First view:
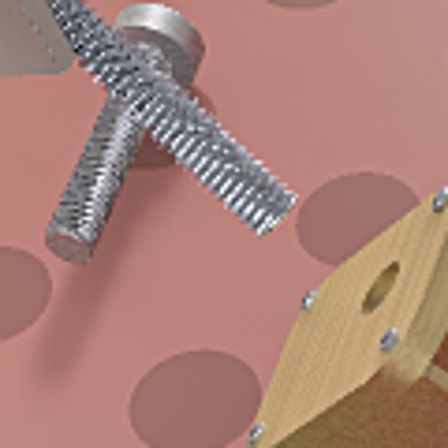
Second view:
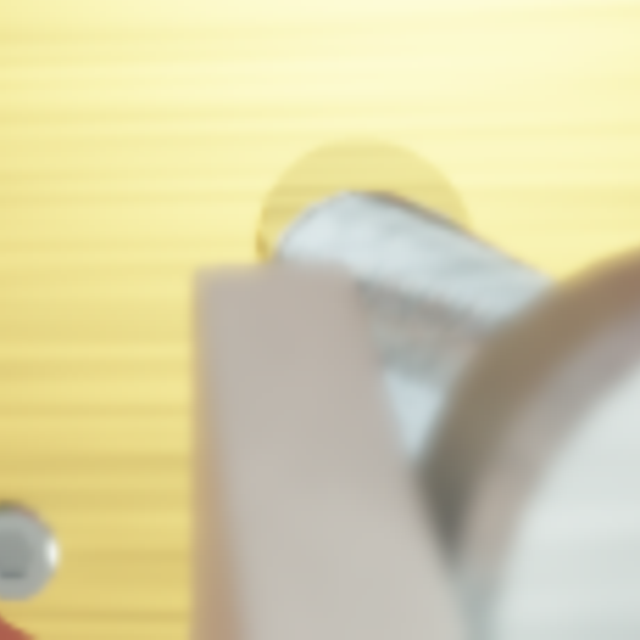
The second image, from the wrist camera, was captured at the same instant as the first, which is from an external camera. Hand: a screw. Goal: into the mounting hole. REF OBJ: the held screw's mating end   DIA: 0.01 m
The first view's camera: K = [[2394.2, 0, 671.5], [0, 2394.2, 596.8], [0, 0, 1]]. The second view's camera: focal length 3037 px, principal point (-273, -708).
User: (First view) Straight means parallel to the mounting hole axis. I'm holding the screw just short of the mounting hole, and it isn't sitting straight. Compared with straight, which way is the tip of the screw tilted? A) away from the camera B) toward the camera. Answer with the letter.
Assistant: B
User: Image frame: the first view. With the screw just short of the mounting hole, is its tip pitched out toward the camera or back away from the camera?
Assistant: Out toward the camera
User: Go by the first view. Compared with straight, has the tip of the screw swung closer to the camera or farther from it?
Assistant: closer
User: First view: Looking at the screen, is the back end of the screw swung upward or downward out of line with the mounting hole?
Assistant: upward
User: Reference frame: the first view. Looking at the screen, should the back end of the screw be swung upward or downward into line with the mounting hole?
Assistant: downward
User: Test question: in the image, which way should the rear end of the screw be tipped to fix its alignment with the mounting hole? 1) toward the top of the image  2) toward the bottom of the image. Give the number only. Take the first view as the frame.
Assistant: 2
